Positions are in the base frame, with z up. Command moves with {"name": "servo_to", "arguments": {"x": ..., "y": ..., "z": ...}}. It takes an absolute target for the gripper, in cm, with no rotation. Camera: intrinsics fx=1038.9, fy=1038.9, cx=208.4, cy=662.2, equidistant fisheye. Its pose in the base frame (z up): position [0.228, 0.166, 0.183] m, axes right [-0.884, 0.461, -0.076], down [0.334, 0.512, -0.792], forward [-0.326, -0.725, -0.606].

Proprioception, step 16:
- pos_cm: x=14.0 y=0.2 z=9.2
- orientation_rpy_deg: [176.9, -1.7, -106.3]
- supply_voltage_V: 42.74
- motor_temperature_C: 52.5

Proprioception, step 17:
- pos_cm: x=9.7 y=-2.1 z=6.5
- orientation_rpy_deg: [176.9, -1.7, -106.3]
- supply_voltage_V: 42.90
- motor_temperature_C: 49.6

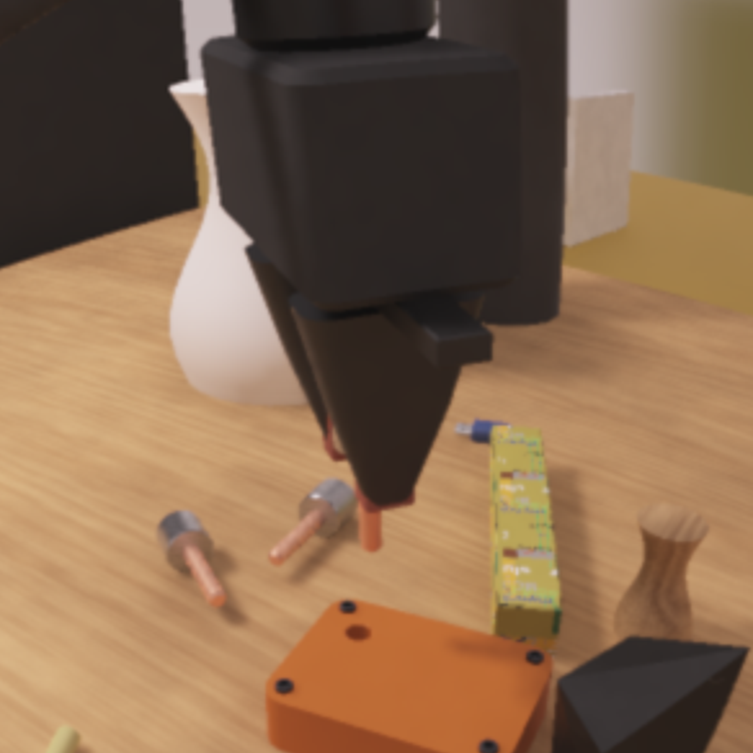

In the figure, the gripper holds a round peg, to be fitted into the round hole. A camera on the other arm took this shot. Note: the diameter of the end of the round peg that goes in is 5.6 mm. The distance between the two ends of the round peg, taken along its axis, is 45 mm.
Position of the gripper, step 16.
x=14.0 y=0.2 z=9.2
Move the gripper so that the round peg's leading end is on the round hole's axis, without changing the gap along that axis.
{"name": "servo_to", "arguments": {"x": 9.9, "y": -2.3, "z": 6.5}}
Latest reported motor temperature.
49.6 C
